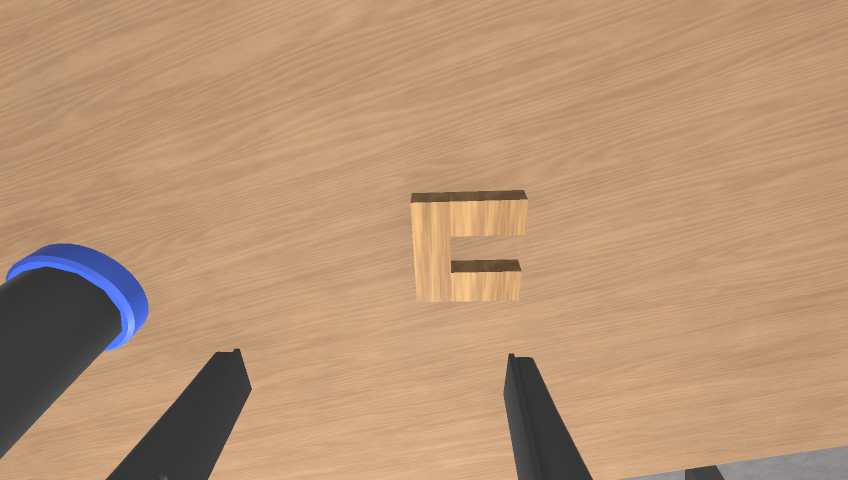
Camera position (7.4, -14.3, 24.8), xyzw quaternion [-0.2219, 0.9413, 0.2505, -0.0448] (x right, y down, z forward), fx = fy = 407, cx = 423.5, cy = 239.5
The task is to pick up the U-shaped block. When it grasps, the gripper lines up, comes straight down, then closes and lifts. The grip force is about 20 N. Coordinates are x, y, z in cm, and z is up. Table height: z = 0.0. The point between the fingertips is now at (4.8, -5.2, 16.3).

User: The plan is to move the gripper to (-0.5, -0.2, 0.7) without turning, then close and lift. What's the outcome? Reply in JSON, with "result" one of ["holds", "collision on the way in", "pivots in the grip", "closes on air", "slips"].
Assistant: {"result": "collision on the way in"}
